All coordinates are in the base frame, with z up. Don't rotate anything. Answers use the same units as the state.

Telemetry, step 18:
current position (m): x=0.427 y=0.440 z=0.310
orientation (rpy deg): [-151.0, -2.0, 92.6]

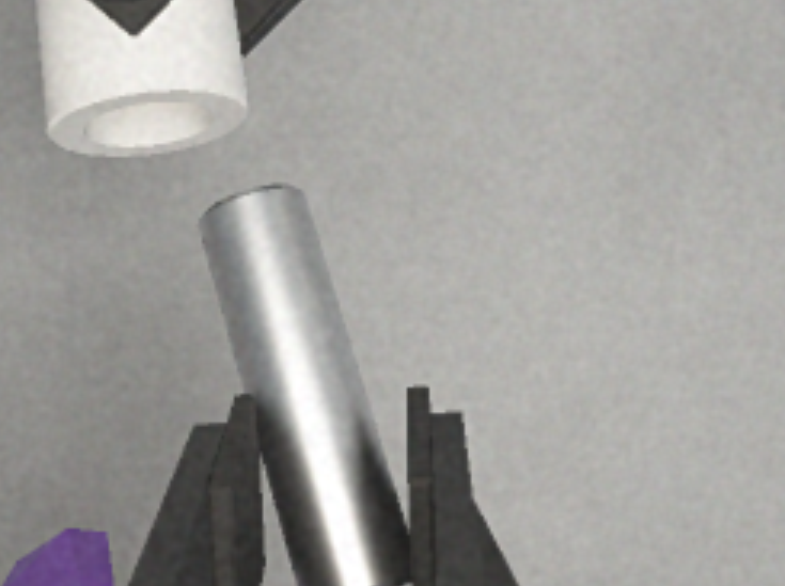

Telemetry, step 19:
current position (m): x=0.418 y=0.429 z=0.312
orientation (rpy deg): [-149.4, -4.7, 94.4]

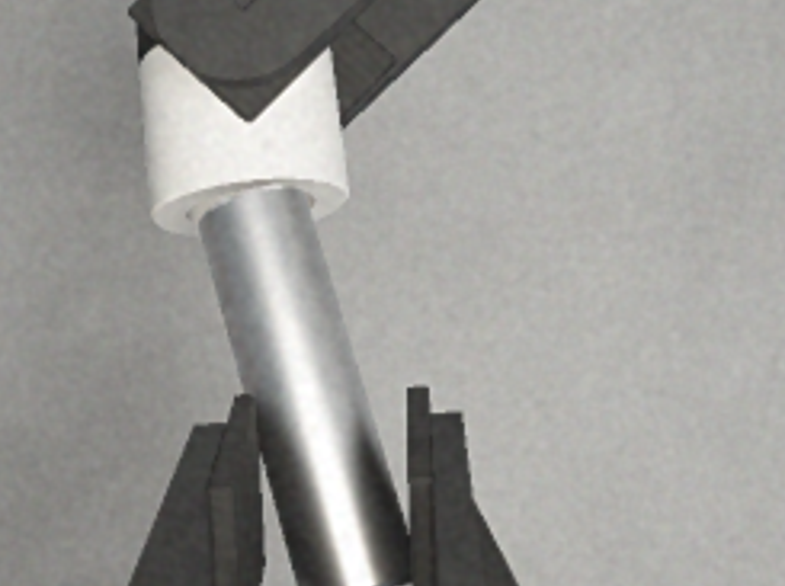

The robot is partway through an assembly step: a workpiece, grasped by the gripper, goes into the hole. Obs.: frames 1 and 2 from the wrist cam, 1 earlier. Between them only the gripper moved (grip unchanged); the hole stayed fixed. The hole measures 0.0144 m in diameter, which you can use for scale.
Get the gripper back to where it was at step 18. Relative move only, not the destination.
x=0.009 y=0.011 z=-0.002

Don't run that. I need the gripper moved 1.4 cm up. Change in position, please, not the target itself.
x=0.000 y=0.000 z=0.014
